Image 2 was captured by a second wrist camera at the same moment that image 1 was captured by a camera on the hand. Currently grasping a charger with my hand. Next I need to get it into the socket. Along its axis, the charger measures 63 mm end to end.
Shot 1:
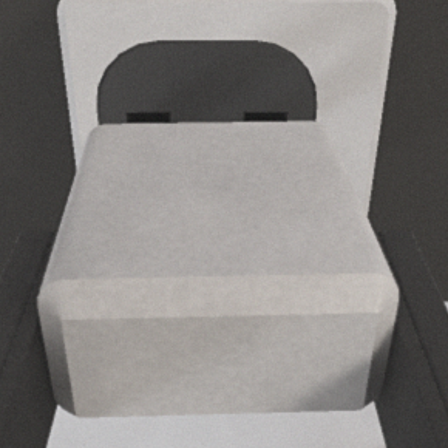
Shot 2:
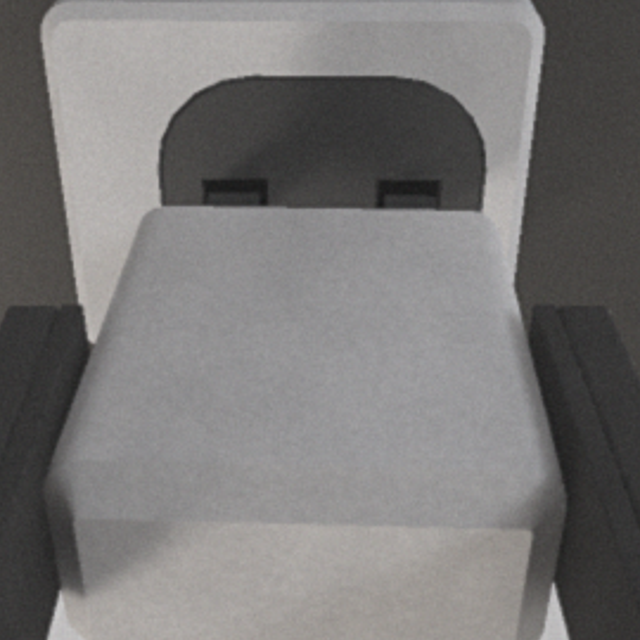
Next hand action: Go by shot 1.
It's lined up and straight, so guide it straight in.
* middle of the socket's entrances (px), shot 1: [207, 127]
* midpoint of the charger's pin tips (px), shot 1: [206, 130]
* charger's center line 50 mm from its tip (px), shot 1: [216, 292]
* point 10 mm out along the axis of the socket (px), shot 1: [207, 149]
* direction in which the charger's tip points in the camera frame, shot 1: [-0.04, -0.53, 0.85]
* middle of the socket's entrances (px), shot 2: [321, 200]
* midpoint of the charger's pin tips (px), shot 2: [321, 207]
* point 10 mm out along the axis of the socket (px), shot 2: [321, 238]
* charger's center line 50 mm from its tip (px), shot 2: [308, 474]
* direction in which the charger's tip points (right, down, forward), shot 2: [0.04, -0.54, 0.84]
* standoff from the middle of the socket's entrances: 1.7 mm
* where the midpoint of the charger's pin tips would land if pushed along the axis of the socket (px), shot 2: [322, 201]
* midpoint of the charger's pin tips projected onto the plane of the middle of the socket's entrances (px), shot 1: [206, 126]
